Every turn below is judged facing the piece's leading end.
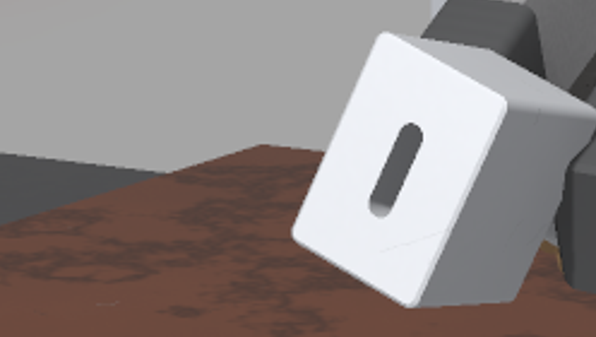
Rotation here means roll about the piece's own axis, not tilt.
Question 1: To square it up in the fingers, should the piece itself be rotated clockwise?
no

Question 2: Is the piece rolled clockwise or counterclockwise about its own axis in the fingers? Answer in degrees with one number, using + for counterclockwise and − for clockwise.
-18
